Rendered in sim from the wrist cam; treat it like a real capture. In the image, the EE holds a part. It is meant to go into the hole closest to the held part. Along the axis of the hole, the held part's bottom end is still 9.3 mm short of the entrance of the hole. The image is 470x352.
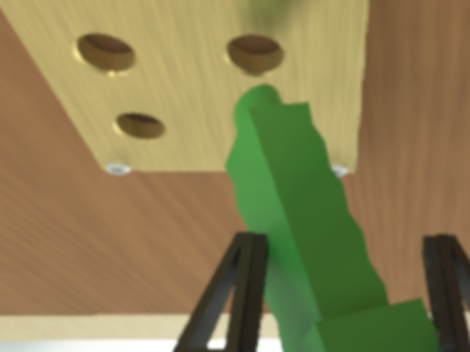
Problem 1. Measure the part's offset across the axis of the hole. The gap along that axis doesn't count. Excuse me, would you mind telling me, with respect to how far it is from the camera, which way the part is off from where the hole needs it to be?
Too far from the camera

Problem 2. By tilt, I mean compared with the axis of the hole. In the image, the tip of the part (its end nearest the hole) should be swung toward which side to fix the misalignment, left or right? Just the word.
right

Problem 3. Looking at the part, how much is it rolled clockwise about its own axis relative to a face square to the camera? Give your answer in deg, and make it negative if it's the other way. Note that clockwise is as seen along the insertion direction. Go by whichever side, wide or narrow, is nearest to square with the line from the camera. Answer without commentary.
26

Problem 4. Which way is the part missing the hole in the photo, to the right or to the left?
It's missing it to the right.

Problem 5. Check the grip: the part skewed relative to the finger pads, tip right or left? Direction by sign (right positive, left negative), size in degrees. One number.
-20

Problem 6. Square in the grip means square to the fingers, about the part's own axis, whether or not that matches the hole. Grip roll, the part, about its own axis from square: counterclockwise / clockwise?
clockwise

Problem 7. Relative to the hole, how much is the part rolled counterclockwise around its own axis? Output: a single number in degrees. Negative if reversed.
-21

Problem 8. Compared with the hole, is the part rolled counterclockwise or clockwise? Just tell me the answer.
clockwise

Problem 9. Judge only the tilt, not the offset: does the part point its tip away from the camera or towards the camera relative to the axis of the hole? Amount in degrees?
10° away

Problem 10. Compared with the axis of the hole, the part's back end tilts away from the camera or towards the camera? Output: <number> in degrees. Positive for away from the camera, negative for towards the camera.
-10

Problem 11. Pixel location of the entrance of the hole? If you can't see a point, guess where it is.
(255, 56)

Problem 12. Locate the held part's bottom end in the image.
(255, 105)

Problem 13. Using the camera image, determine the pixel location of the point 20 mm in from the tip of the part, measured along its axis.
(286, 192)

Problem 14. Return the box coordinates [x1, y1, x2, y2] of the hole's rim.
[226, 36, 283, 75]

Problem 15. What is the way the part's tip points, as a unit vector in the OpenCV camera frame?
[-0.34, -0.70, 0.63]

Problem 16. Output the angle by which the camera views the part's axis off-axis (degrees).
57

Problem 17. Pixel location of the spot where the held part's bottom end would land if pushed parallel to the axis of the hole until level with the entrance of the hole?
(257, 64)
